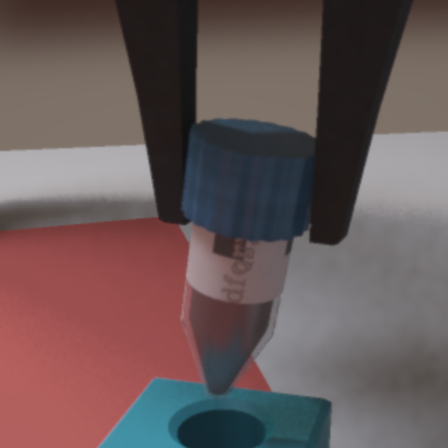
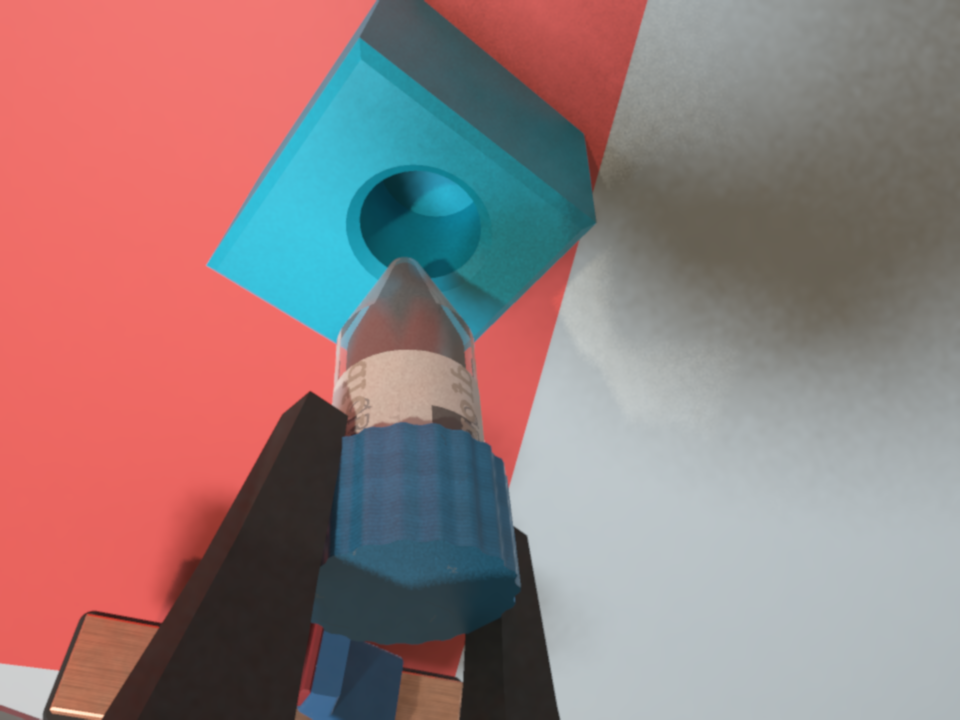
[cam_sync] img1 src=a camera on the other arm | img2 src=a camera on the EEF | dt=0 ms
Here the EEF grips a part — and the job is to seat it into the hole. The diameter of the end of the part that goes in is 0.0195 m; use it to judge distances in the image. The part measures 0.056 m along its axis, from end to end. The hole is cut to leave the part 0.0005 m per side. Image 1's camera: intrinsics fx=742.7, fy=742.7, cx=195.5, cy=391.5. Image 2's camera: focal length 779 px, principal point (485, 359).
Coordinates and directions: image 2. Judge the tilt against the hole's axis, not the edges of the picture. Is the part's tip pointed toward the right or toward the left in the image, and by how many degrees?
Toward the left, 9°
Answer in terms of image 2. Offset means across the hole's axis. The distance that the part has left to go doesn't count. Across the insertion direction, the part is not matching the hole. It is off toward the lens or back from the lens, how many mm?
Back from the lens, 1.6 mm.
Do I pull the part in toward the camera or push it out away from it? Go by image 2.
Pull it in toward the camera, 1.6 mm.
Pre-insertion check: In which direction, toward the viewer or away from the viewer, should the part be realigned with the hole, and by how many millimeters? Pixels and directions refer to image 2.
Toward the viewer, 1.6 mm
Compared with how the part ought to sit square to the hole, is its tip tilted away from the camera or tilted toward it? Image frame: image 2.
Toward it
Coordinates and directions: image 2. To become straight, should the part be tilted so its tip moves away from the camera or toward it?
It should be tilted so its tip moves away from the camera.
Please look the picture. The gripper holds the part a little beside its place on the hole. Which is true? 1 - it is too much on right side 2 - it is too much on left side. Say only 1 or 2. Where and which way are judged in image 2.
2
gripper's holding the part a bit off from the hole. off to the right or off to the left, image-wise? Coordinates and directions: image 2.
to the left
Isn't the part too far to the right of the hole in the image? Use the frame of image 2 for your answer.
No
